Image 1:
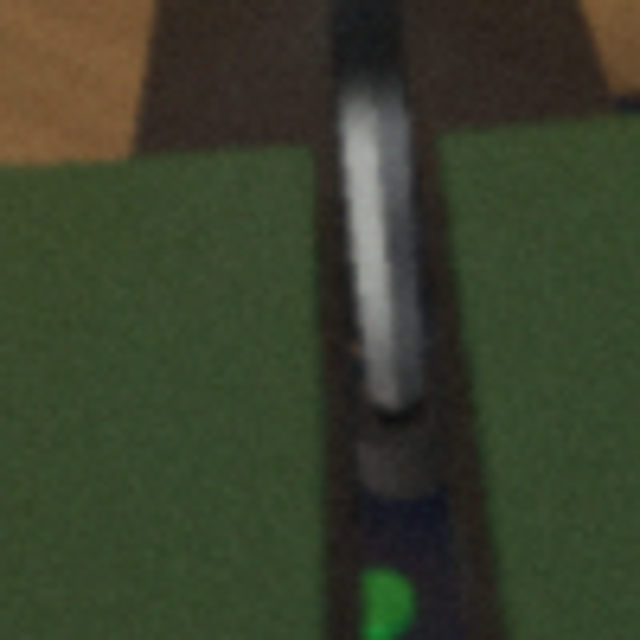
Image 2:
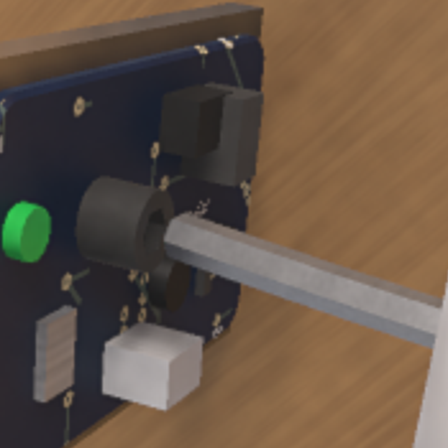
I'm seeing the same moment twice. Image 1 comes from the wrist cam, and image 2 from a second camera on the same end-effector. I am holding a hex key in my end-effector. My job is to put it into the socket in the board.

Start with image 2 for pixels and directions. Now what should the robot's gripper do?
Swing the hex key's back end 6 degrees toward the top of the picture and 3 degrees to the far side, pivoting on its leading end. Roll it 3 degrees clockwise, as seen from its back end. Move the hex key 1 mm to the near side. Then guide it straight in.
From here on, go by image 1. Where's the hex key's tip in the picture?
(395,386)
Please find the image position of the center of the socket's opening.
(399,407)
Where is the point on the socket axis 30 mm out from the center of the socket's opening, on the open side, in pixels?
(348,158)
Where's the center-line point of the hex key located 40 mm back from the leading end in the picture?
(368,57)
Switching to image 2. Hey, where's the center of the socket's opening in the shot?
(154,231)
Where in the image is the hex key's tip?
(173,233)
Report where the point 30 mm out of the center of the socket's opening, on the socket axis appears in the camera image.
(420,291)
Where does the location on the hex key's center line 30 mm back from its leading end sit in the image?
(430,321)
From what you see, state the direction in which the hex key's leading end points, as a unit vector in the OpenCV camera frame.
[-0.93, -0.25, 0.25]
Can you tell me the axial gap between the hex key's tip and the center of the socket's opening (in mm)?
2 mm
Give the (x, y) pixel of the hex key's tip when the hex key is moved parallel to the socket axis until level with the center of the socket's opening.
(157,229)
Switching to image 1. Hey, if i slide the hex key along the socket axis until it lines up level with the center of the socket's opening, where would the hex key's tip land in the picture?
(398,401)
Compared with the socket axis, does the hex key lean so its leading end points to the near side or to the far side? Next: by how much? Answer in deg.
far side, 5 degrees
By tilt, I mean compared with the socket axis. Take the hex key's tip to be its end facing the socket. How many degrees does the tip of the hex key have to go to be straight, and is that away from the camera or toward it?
5°, toward the camera
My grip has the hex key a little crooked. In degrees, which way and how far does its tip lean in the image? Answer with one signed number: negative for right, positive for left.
4°
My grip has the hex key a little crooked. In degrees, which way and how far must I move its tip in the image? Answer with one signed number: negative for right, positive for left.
-4°
